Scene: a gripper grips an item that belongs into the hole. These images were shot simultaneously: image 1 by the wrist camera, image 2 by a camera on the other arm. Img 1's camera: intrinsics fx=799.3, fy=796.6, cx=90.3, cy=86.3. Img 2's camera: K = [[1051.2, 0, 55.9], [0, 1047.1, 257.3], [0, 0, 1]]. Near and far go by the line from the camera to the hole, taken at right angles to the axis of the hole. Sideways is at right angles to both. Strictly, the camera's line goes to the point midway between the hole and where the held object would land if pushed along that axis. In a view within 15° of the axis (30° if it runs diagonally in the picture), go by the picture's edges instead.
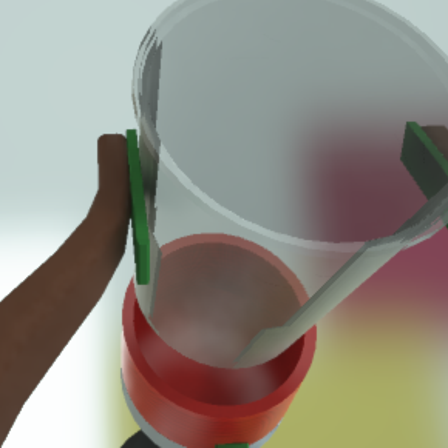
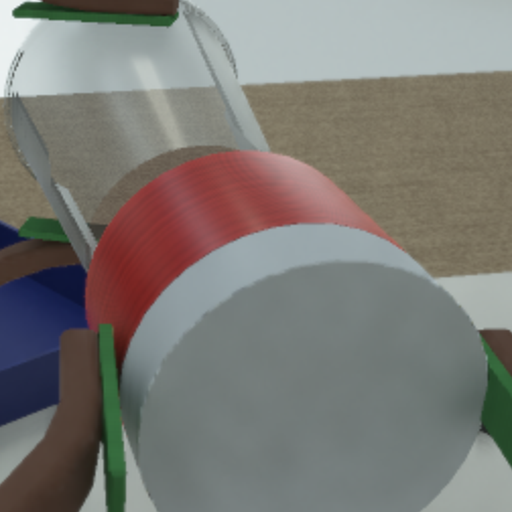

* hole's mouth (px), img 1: (218, 318)

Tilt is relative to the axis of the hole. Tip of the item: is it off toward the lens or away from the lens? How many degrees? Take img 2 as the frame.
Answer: Away from the lens, 5°

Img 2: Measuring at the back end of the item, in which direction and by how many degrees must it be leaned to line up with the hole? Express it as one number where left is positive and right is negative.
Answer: +3°

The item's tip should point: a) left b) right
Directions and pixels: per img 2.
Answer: b
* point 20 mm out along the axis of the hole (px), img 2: (195, 237)
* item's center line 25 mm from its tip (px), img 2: (161, 181)
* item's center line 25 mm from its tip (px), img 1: (245, 226)
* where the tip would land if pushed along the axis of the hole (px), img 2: (225, 296)

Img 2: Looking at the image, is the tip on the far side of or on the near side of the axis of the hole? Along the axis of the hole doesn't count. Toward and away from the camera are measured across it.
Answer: far side

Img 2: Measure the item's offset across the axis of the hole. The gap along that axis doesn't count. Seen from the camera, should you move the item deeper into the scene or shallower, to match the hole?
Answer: Shallower
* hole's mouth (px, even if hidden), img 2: (227, 287)
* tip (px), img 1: (220, 281)
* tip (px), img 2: (192, 243)
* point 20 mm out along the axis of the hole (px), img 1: (227, 282)
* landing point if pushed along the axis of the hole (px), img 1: (211, 319)

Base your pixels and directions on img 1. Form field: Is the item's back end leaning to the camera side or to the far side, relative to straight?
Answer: The back end leans 2° to the far side.

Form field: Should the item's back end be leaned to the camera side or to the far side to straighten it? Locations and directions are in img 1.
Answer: The back end should be leaned 2° to the camera side.
